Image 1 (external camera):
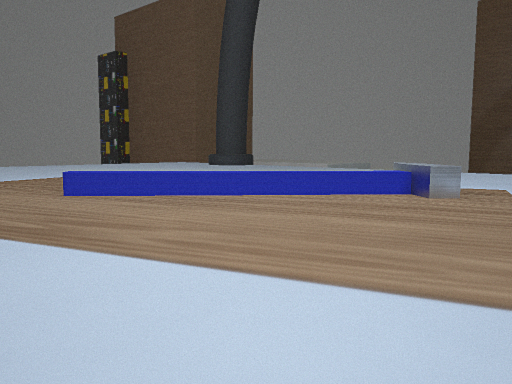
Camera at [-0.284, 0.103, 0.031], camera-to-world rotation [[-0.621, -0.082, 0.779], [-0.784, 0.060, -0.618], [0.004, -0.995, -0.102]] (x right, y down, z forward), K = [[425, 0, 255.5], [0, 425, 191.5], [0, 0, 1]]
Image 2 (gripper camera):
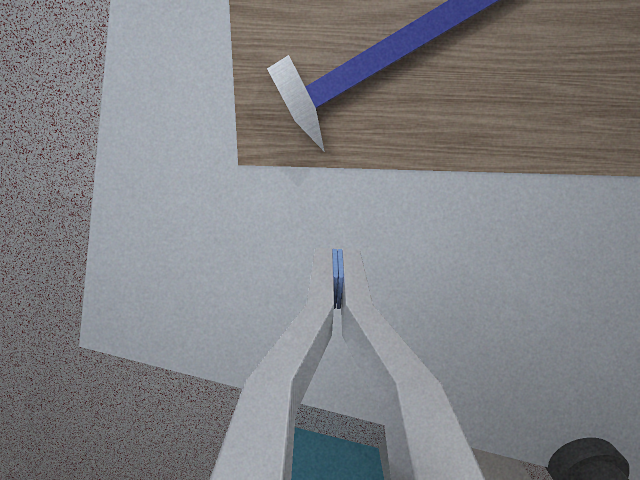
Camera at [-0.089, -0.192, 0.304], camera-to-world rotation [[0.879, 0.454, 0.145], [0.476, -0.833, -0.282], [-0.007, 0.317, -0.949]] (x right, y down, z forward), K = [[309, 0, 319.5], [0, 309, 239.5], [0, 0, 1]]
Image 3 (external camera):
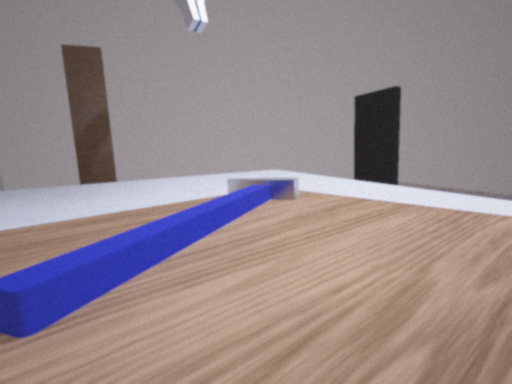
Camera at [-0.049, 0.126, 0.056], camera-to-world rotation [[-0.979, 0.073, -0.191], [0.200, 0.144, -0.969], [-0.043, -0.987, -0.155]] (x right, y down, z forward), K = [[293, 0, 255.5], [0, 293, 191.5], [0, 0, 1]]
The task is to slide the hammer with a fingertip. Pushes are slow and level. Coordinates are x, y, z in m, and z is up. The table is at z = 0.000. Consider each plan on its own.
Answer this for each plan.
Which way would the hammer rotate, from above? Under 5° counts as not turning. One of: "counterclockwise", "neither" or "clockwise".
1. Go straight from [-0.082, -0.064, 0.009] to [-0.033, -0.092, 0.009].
clockwise
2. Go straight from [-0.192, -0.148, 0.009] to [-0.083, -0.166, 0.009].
counterclockwise
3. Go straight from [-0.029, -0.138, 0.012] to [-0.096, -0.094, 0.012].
counterclockwise
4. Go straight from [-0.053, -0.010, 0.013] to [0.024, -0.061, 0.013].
clockwise
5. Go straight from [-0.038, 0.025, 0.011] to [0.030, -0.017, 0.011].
clockwise
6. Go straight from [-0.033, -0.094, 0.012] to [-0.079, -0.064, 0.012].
counterclockwise
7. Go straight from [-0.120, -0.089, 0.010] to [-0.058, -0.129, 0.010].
clockwise
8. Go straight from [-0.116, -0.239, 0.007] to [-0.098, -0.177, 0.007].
counterclockwise
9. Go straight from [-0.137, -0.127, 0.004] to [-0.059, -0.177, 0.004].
clockwise
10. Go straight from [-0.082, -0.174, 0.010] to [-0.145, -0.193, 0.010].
clockwise
